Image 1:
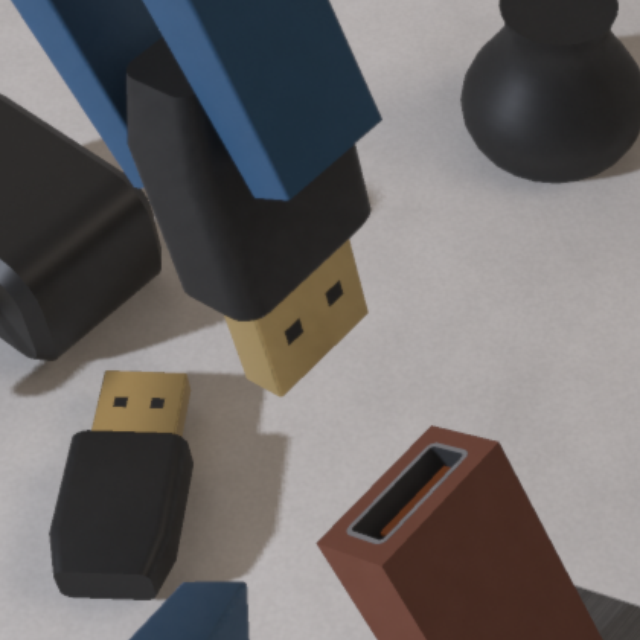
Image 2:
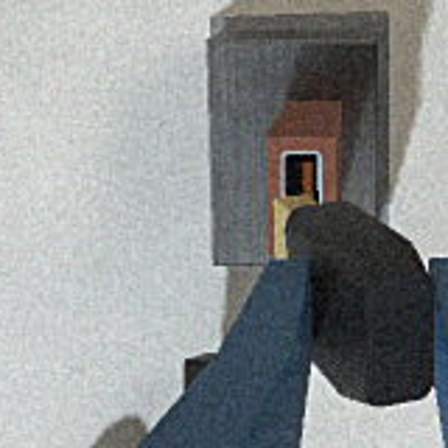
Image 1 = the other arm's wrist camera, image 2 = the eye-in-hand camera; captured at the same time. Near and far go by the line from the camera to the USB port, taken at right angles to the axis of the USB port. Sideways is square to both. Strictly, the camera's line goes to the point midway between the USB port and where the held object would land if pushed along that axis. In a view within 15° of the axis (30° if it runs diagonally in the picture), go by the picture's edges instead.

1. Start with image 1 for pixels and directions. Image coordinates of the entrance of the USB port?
(407, 492)
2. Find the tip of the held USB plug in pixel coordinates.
(308, 346)
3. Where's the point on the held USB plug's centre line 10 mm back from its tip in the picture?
(284, 268)
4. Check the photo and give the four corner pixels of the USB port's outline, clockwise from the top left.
(432, 445), (464, 454), (382, 541), (349, 530)
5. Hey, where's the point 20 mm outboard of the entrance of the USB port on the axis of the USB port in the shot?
(314, 330)
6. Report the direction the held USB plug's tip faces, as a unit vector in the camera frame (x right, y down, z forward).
[0.11, 0.66, 0.75]
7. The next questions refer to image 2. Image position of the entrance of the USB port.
(301, 196)
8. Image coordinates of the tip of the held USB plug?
(291, 242)
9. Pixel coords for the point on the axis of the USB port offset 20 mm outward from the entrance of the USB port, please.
(291, 234)
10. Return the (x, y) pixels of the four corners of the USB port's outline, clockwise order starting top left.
(284, 154), (318, 154), (319, 237), (285, 237)
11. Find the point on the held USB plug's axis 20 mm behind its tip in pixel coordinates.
(347, 292)
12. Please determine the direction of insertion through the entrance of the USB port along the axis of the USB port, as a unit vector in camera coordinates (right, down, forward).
[0.01, -0.16, 0.99]
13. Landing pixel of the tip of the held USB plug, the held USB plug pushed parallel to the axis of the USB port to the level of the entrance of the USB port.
(300, 204)
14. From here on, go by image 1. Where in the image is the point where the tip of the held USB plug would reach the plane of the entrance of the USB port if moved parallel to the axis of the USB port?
(398, 500)
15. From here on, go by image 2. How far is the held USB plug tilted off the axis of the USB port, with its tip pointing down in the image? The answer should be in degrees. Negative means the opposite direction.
-1
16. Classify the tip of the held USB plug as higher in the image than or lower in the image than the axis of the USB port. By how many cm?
Lower, 0.12 cm
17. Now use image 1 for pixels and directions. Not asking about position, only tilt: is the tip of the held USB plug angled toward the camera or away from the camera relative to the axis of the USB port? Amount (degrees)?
Away, 20°
